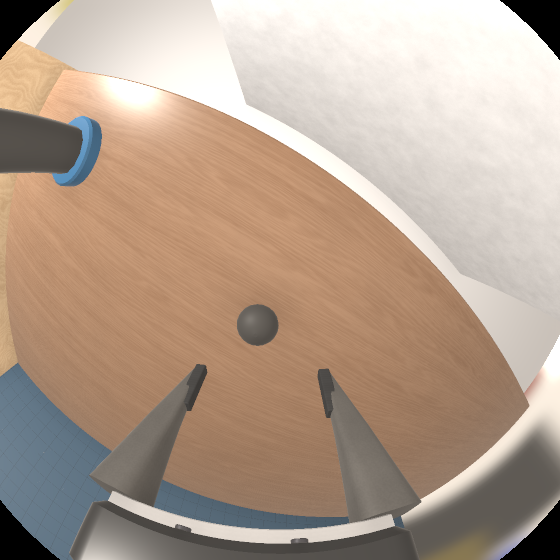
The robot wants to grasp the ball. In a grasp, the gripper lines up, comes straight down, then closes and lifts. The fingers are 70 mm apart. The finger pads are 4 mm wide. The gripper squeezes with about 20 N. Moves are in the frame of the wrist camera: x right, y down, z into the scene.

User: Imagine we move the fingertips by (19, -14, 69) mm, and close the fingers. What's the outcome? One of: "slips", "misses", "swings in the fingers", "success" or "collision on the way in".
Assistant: collision on the way in

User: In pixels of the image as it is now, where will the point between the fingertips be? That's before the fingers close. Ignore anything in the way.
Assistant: (287, 328)

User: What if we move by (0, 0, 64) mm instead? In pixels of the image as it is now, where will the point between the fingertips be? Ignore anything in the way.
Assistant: (267, 344)

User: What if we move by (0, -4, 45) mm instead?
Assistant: (265, 346)

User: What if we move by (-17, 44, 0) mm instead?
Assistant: (238, 426)

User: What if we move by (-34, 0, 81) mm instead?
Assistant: (233, 338)

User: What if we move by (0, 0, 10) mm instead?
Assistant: (262, 366)

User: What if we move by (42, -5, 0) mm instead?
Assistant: (329, 363)

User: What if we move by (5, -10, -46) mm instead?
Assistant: (264, 394)

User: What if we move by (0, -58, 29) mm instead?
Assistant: (263, 279)
